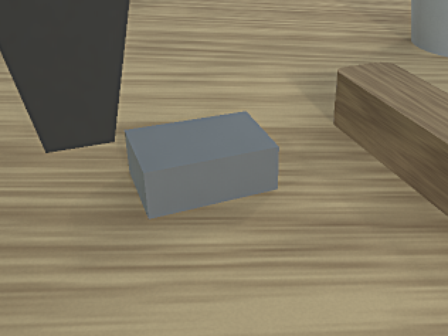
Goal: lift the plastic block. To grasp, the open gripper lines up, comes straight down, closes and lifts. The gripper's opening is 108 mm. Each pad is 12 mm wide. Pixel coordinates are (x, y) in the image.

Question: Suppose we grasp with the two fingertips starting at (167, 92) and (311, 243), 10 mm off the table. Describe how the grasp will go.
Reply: It's held firmly, and lifts cleanly.
